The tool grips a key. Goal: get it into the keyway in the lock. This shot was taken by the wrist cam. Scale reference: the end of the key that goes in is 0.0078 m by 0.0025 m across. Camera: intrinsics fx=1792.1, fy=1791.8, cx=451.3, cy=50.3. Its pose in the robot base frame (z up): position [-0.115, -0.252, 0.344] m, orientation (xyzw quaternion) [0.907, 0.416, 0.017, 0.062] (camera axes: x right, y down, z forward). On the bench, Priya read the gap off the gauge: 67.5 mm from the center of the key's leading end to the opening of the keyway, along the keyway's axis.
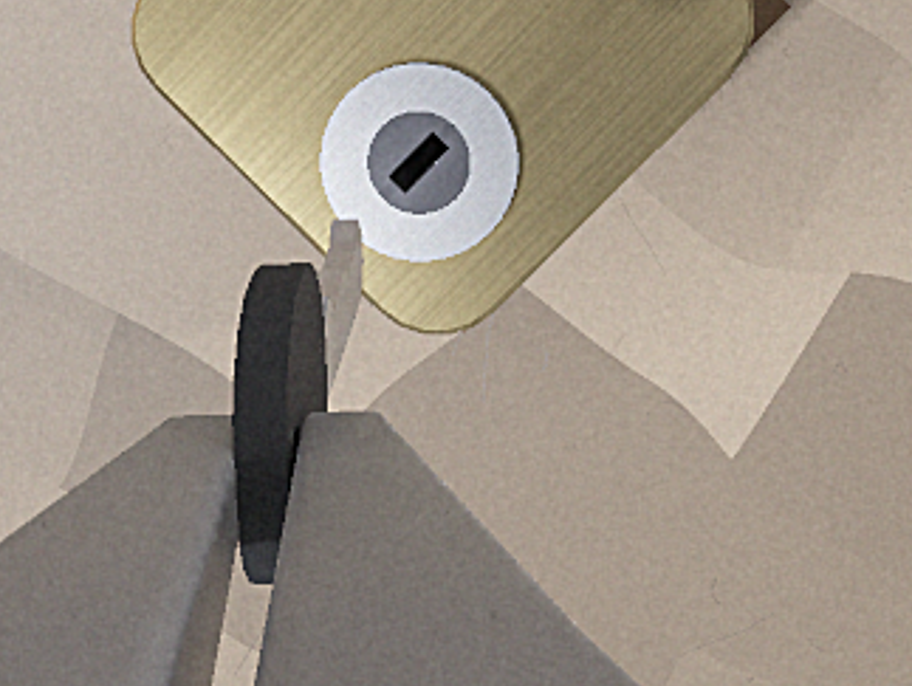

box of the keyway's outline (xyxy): [388, 131, 449, 193]
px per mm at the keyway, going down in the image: 7.5
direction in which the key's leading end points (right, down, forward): [0.05, -0.16, 0.99]
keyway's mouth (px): (418, 162)
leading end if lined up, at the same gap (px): (339, 247)
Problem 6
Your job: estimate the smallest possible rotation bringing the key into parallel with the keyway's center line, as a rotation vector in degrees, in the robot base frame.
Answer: [-2, -6, 0]
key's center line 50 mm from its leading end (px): (271, 452)
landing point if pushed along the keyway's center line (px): (426, 164)
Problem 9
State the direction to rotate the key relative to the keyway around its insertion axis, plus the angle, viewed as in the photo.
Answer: clockwise, 45°
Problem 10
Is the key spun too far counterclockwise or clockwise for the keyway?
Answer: Counterclockwise
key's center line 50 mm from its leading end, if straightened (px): (238, 375)
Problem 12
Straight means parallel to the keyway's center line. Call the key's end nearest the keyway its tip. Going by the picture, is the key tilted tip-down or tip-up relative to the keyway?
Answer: tip-up
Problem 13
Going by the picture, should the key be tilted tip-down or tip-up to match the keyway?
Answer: tip-down
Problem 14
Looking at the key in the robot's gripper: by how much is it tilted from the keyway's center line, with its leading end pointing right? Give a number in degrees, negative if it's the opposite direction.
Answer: -2
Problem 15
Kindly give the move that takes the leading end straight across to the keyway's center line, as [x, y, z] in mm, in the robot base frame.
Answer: [-0.8, -0.6, -0.1]
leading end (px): (350, 249)
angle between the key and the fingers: 5 degrees
